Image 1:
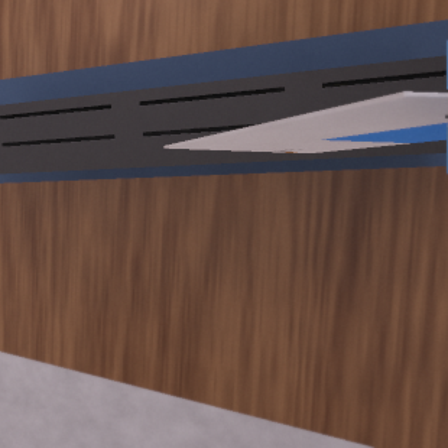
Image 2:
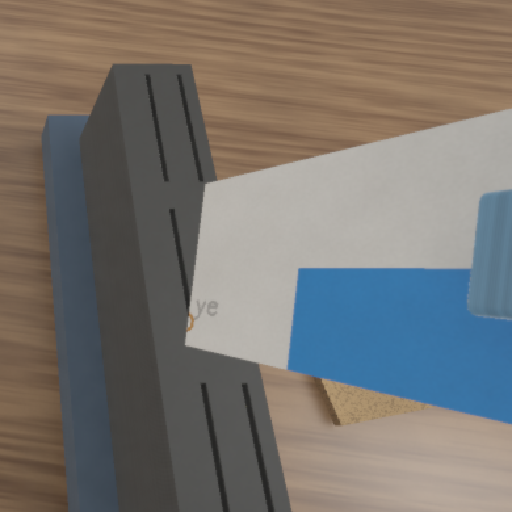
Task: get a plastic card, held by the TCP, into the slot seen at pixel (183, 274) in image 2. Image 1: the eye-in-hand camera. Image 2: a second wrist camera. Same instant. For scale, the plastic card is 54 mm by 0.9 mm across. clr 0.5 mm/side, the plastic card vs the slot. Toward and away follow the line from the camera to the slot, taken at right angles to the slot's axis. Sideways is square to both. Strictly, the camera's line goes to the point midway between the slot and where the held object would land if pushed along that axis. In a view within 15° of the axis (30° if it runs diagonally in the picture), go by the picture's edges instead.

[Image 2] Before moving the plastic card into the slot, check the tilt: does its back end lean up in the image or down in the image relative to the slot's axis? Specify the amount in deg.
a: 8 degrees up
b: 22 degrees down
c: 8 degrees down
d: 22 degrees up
b

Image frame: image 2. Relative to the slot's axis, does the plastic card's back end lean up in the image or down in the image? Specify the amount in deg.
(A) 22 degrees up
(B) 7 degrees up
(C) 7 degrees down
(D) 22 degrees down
D

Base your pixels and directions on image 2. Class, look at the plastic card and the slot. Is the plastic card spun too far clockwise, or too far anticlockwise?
clockwise

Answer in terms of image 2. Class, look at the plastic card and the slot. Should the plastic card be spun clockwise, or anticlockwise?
anticlockwise

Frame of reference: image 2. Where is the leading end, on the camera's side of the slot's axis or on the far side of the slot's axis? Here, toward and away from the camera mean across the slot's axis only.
camera's side

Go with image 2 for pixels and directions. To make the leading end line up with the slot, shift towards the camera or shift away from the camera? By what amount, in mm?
away, 7 mm

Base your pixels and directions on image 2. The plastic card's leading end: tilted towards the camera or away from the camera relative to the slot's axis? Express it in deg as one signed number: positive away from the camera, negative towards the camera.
-1

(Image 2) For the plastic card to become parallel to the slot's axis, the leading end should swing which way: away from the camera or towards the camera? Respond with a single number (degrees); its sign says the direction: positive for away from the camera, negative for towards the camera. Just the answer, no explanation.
1
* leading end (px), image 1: x=236, y=149
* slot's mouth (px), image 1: x=211, y=129
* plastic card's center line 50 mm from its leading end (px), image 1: x=362, y=131
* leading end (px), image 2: x=196, y=264
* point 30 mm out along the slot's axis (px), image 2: x=231, y=243
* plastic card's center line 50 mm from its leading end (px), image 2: x=366, y=262
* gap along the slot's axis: 20 mm
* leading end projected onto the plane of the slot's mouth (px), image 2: x=168, y=281
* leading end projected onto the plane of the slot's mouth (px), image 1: x=221, y=143
